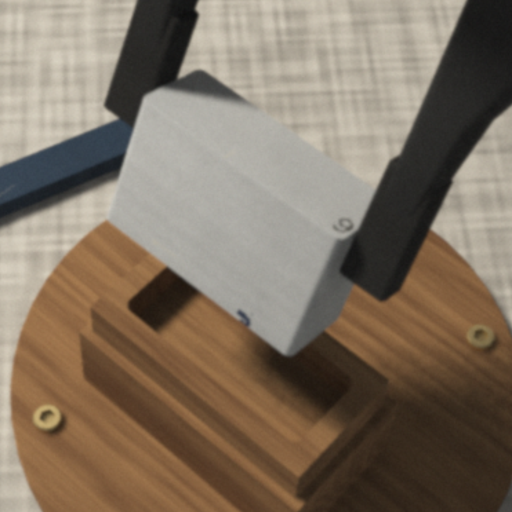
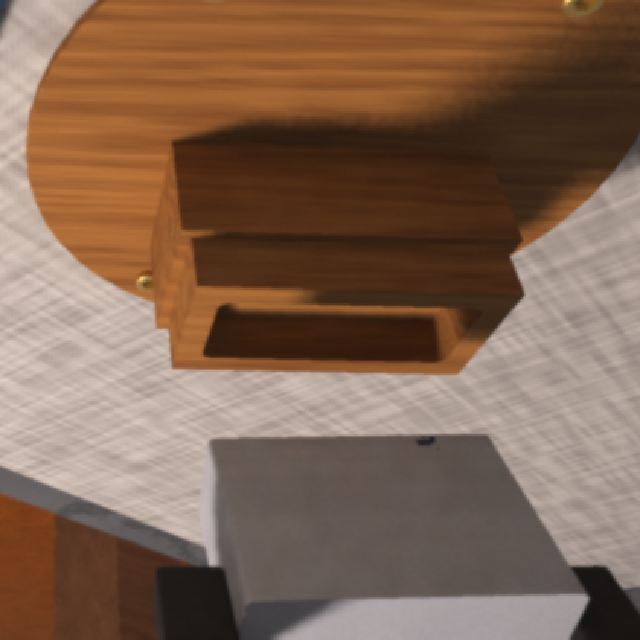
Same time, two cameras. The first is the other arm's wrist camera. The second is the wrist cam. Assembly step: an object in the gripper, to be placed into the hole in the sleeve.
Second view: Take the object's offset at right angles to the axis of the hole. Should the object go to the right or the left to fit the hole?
It should go to the right.
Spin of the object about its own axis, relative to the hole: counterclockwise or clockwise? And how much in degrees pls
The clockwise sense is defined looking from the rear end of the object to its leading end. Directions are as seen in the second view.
Counterclockwise, 1.7 degrees
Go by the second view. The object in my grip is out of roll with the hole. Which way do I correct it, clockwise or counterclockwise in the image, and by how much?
Clockwise, by 1.7°.
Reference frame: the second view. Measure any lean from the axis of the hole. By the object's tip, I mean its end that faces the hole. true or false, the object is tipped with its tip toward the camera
false
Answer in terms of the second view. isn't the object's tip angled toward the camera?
no
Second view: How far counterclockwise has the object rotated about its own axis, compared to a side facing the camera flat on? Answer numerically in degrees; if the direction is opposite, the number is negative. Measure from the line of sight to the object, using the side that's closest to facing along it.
-24.8
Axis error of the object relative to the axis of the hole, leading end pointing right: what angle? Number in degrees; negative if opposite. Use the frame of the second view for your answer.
-8.4
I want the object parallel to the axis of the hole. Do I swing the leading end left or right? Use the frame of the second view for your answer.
Right
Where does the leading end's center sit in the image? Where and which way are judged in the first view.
(222, 267)
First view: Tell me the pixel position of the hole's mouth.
(238, 343)
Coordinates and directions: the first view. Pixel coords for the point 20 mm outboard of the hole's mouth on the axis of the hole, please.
(242, 291)
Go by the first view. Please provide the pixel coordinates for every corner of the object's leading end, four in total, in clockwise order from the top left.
(103, 217), (161, 183), (341, 316), (289, 358)
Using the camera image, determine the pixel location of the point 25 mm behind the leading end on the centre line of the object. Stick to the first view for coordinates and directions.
(261, 165)
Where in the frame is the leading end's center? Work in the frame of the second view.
(340, 475)
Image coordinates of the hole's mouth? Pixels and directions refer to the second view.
(337, 334)
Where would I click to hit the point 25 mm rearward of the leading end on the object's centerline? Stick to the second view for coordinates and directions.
(396, 615)
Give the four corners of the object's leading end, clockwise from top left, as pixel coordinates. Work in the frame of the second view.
(207, 437), (491, 433), (463, 510), (197, 515)
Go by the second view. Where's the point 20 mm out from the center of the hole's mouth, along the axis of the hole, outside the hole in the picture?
(361, 439)
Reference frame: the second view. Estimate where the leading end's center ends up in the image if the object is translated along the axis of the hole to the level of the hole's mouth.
(312, 337)
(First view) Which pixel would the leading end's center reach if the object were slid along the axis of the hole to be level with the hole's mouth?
(218, 334)
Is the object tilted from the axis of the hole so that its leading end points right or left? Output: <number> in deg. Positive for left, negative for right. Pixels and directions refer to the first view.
13.7
